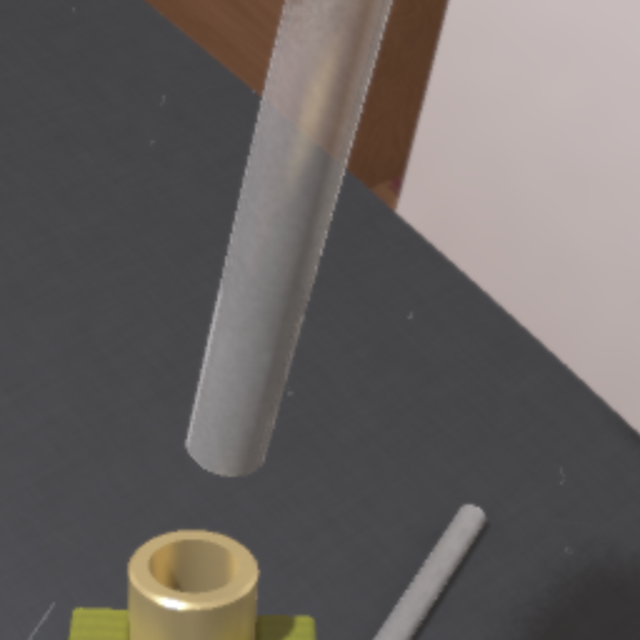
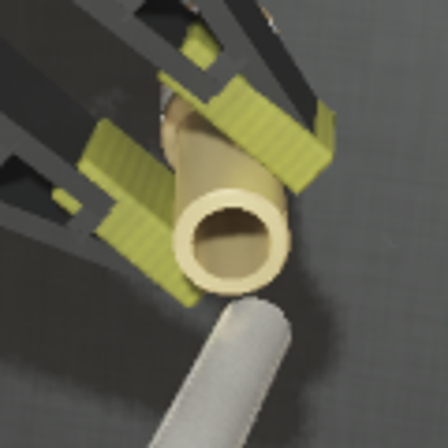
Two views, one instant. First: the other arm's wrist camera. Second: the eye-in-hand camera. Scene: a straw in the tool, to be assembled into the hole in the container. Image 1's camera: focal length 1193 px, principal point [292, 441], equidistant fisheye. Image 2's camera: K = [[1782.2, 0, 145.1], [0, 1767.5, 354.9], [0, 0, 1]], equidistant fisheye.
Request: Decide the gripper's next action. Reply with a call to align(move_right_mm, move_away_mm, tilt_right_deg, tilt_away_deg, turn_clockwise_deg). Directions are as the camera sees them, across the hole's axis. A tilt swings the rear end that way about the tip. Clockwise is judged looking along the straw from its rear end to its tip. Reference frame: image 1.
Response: align(-2.9, -5.6, -9, 11, 0)

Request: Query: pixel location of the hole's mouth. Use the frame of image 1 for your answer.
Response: [193, 565]

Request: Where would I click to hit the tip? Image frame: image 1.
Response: [225, 448]

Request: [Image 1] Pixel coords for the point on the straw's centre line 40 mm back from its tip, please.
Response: [317, 81]

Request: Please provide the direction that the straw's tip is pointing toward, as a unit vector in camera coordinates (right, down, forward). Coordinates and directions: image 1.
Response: [-0.22, 0.73, 0.64]

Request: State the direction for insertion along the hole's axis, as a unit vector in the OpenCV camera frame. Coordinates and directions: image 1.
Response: [-0.06, 0.86, 0.50]

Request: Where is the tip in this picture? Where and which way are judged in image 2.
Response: [254, 331]

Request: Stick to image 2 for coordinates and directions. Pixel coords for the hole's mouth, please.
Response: [231, 244]

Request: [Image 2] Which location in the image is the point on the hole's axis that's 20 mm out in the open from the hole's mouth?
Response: [234, 322]

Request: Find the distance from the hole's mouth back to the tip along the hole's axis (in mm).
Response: 10 mm

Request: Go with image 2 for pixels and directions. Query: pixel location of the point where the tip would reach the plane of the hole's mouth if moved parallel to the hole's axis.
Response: [252, 291]

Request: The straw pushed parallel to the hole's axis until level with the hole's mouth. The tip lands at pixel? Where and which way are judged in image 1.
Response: [222, 534]

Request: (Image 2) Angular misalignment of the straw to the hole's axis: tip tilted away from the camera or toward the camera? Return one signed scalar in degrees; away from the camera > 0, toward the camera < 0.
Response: 1.4
